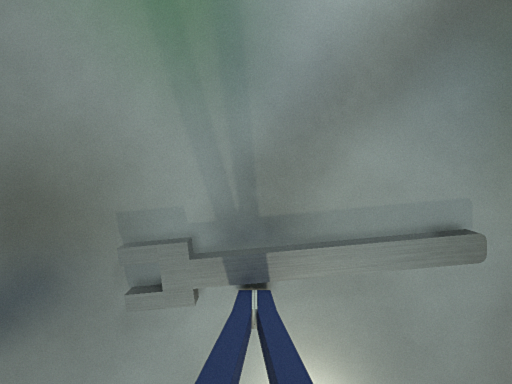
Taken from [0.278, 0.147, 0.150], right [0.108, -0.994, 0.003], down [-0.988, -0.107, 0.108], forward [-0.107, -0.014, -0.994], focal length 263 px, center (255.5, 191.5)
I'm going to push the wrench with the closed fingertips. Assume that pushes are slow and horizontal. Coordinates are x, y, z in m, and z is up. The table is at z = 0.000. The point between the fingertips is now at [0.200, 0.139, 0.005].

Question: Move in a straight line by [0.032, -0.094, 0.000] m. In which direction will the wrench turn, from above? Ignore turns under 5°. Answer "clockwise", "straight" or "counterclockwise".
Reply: straight
